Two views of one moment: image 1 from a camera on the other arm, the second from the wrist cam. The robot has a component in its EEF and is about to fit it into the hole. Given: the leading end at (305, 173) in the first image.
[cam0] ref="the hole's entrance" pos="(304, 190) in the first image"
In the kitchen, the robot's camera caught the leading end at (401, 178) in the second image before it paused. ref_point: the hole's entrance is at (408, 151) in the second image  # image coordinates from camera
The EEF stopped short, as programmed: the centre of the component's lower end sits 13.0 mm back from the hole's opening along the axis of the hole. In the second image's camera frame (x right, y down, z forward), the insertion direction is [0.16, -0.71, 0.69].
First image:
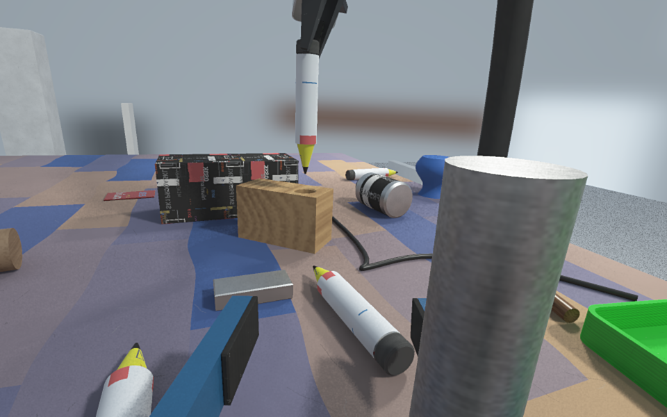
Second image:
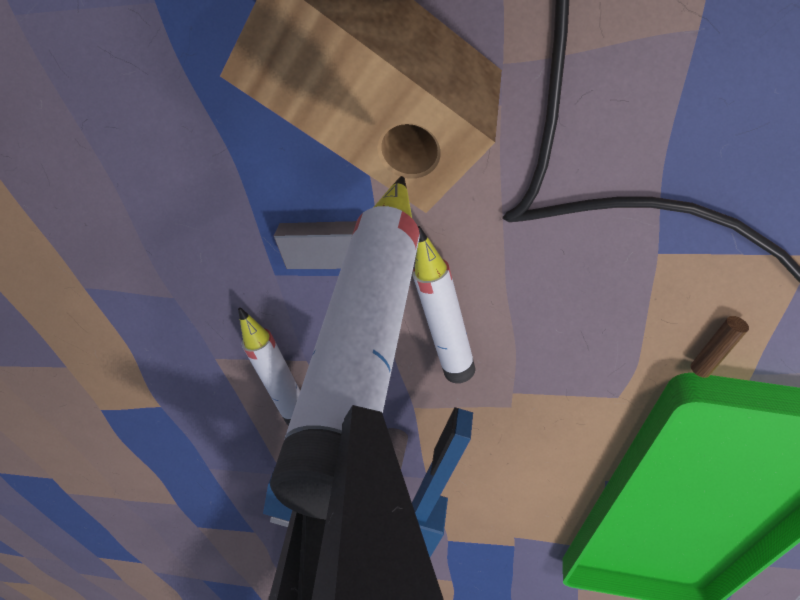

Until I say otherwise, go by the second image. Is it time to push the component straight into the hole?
Yes. It's lined up and straight, so slide it straight in.
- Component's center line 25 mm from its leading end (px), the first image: (305, 139)
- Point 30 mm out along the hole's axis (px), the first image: (305, 150)
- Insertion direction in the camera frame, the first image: [-0.04, 0.95, 0.29]
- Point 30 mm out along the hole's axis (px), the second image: (390, 218)
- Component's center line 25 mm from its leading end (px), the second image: (385, 239)
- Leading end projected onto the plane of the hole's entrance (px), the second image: (409, 151)
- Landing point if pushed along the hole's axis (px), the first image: (304, 190)
